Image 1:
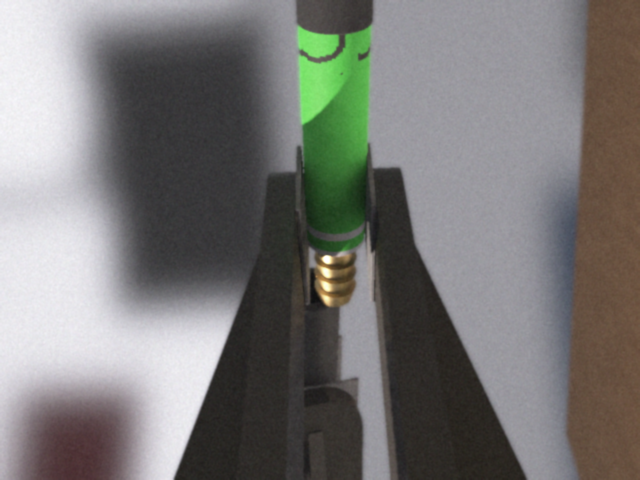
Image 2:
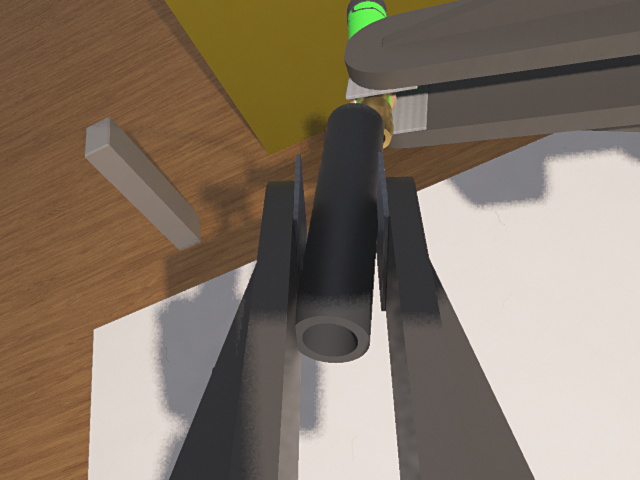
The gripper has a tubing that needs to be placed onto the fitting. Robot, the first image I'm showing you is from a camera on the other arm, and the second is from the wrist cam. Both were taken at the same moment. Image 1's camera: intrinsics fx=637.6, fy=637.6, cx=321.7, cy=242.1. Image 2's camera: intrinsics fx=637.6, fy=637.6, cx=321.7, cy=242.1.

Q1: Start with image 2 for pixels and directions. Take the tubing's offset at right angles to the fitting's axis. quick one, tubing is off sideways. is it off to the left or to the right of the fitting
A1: to the left
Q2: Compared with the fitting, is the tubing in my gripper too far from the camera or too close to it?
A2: It's too close to the camera.
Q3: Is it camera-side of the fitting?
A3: Yes.
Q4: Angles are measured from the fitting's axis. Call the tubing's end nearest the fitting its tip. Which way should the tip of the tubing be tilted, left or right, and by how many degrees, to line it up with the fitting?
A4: Left, 5 degrees
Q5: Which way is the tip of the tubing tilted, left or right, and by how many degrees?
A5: Right, 5 degrees
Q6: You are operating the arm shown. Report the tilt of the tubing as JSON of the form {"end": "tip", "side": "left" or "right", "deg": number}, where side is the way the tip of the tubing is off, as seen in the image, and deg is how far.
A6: {"end": "tip", "side": "right", "deg": 5}
